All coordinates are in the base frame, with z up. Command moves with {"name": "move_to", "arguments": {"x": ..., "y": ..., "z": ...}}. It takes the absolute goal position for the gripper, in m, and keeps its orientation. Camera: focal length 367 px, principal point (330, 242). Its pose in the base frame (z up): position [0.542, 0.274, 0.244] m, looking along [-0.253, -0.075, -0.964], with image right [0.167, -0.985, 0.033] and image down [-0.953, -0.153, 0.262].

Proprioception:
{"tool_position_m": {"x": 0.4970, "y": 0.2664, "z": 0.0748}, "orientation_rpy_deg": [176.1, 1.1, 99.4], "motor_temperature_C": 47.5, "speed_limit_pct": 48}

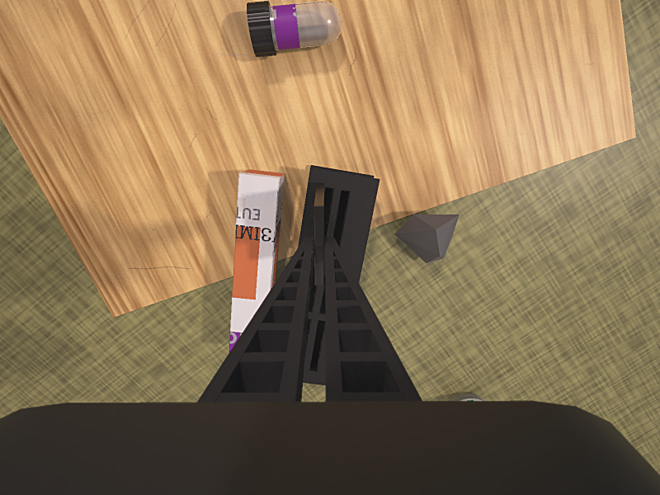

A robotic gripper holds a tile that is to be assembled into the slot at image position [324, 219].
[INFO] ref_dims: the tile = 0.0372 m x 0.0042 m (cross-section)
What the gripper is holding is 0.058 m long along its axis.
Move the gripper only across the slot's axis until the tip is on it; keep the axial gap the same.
{"name": "move_to", "arguments": {"x": 0.4936, "y": 0.2638, "z": 0.0748}}
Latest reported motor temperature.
47.5 C
